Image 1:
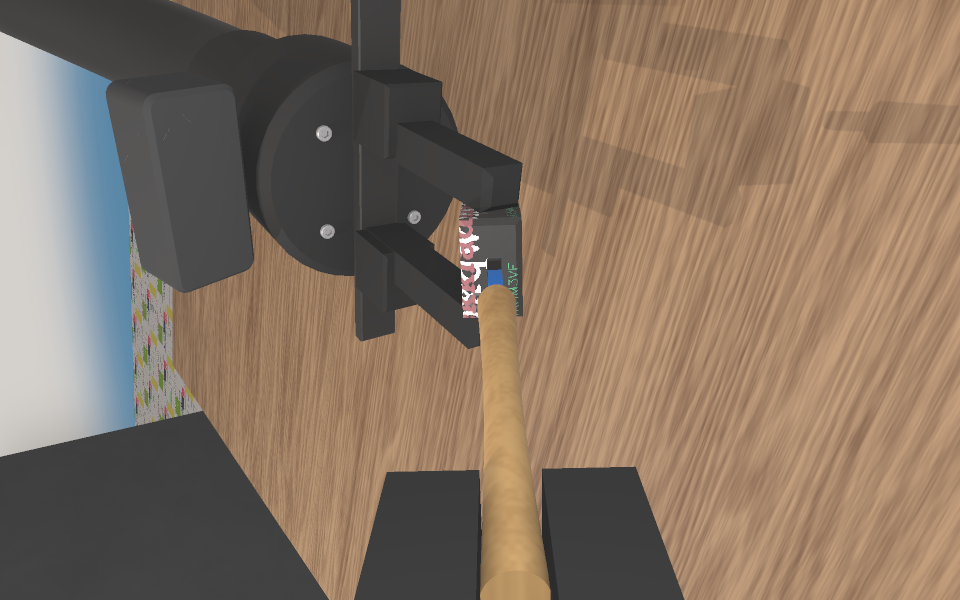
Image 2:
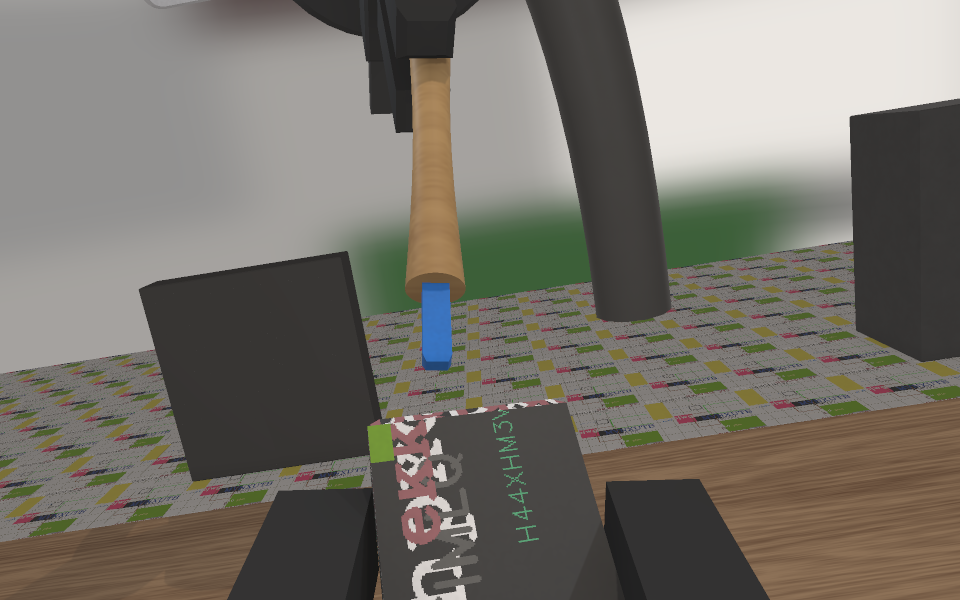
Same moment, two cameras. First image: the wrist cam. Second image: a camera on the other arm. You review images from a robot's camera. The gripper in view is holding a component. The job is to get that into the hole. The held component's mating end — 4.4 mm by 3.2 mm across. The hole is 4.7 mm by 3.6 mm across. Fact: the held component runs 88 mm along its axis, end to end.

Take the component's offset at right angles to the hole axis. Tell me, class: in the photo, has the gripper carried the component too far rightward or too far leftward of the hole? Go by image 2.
It has carried it too far leftward.
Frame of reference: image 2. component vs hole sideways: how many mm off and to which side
1.1 mm, left
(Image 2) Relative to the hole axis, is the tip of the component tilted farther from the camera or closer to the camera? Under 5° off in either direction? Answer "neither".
neither
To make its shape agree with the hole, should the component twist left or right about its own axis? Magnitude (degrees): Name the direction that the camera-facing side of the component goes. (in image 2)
0°
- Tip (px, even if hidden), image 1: (494, 276)
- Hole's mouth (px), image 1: (494, 267)
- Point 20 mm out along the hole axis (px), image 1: (494, 293)
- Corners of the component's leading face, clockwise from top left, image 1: (489, 270), (499, 269), (500, 282), (489, 283)
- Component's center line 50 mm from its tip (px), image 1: (502, 402)
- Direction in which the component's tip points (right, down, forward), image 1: [-0.01, -0.44, 0.90]
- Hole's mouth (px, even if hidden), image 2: (456, 433)
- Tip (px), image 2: (437, 365)
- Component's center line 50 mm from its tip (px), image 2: (432, 149)
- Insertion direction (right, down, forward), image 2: [0.18, 0.79, -0.59]
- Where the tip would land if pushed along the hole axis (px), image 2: (449, 434)
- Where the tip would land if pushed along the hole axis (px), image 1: (494, 263)
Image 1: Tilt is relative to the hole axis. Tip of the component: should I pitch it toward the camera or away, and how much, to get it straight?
Away, 7°
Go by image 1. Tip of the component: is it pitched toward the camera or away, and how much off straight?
Toward, 7°
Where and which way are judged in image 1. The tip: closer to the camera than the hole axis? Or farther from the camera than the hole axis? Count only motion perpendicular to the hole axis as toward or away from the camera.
Closer
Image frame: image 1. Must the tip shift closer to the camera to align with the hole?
No
